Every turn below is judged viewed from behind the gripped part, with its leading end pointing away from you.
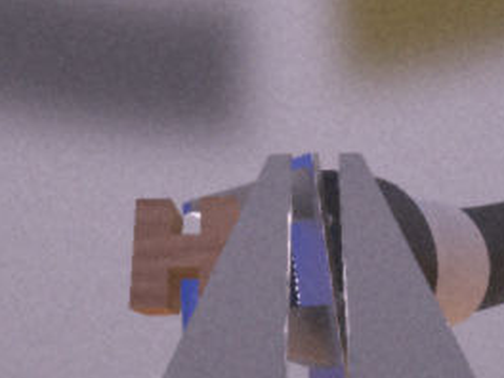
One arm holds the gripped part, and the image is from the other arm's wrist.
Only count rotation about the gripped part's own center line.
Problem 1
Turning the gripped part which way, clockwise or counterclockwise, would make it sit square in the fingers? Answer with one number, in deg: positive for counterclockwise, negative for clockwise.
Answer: -6
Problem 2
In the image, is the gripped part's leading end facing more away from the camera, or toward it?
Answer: toward
